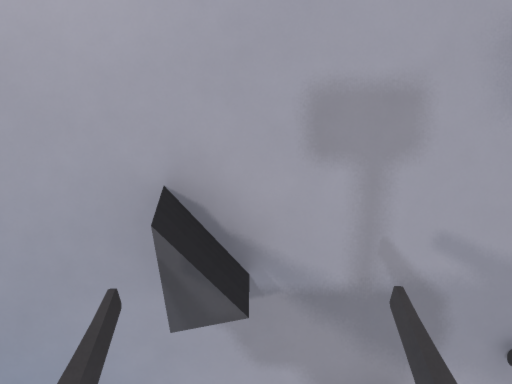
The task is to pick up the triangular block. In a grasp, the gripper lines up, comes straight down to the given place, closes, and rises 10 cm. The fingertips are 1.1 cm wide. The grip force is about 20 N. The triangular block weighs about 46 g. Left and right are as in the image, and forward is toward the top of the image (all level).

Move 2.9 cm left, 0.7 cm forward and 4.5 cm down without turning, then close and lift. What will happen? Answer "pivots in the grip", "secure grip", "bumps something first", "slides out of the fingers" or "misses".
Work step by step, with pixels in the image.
Open fingertips: (79, 208) and (304, 207)
Their height above the table: 1.8 cm
Way in: clear.
The fingers overlap it by 1.3 cm from their tips.
Width at the pads: 0.4 cm
Once gripped, the pads press on it about 15° from head-on.
Weight: about 46 g
Center of mass: (195, 273), 4.6 cm horizontally from the middle of where it's gripped
The pads can hold that.
Answer: secure grip

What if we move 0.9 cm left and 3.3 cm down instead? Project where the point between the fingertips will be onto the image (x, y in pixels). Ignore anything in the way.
(236, 237)

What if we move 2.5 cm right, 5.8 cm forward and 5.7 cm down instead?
(315, 94)
